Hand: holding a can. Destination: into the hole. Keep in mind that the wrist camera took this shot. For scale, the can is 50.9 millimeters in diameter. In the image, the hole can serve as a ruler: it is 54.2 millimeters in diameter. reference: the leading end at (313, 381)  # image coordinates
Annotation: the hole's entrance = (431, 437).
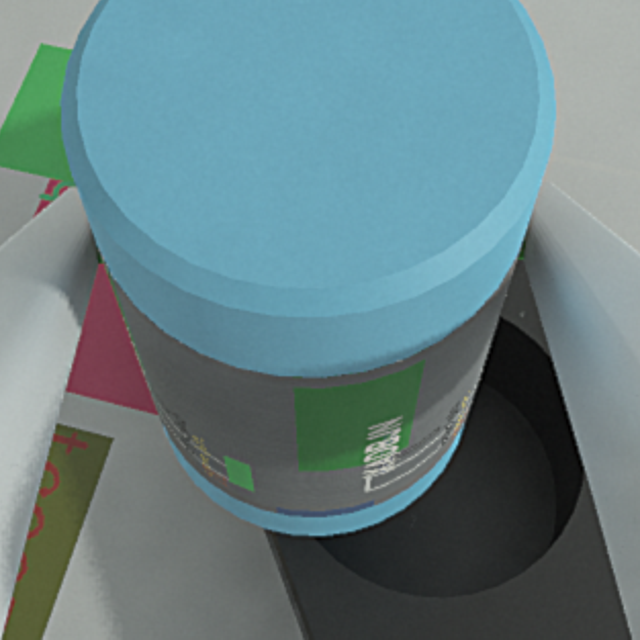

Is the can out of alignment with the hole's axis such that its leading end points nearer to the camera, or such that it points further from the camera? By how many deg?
0.0°
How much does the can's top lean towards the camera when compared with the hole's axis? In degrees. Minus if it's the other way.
0.0
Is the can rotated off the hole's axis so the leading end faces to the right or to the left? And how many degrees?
1.3° left
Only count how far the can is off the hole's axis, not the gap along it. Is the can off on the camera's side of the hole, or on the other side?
the other side
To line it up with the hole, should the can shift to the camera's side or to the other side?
the camera's side
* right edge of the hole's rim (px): (585, 447)
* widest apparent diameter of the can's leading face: 283 px
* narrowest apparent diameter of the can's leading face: 270 px
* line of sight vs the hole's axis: 17.9°
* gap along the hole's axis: 20.0 mm
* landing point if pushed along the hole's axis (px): (316, 420)
